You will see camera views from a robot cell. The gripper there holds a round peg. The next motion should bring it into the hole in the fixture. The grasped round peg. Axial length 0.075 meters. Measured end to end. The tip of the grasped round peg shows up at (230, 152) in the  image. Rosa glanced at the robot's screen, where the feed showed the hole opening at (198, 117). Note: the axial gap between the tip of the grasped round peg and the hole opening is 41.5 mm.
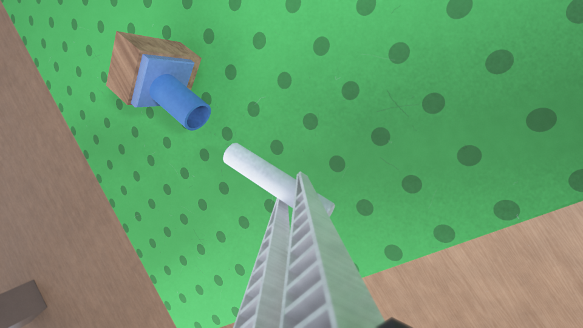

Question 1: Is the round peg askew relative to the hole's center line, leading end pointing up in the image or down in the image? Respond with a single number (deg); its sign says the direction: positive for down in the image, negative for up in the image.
+7
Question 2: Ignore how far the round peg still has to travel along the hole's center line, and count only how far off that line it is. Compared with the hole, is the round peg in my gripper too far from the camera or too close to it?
It's too close to the camera.
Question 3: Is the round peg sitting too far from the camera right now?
No
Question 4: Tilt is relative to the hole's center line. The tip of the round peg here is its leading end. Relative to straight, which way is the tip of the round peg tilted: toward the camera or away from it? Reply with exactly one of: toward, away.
away
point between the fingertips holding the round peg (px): (292, 186)
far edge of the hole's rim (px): (204, 122)
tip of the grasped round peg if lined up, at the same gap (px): (238, 151)
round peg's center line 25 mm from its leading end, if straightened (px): (258, 176)
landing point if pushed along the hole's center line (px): (189, 117)
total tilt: 8 deg
